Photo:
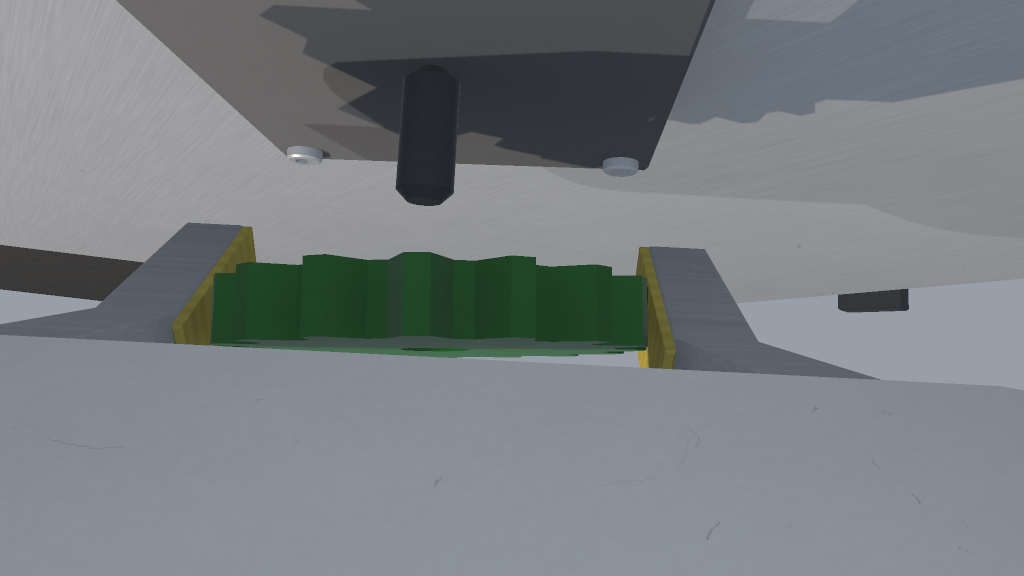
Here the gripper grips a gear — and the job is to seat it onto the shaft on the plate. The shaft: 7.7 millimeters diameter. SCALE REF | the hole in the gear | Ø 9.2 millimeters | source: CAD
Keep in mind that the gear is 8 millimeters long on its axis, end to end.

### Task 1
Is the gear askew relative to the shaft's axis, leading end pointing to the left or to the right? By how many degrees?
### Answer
Left, 2.7°

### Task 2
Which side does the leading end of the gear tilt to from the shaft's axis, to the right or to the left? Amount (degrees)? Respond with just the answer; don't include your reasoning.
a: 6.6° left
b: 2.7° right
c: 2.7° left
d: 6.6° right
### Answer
c

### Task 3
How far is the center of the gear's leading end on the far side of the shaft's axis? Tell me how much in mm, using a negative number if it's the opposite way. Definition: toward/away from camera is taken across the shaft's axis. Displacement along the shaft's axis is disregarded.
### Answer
0

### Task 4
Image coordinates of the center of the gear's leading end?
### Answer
[436, 286]

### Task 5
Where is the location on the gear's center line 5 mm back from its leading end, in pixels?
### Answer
[435, 324]

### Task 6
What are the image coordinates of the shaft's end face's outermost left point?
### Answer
[406, 200]

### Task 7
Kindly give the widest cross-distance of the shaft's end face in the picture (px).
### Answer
36 px

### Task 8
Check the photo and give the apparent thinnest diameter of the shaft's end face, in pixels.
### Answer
8 px

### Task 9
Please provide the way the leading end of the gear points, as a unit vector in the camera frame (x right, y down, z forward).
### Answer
[0.00, -0.99, 0.12]

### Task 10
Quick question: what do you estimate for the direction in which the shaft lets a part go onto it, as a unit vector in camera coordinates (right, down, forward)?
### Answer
[0.05, -0.99, 0.13]

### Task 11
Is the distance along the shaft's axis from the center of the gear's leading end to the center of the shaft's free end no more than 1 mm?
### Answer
No

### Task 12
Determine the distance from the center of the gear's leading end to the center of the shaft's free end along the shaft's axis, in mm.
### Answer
11 mm

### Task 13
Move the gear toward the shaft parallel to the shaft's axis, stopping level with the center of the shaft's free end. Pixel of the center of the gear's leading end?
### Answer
[441, 202]
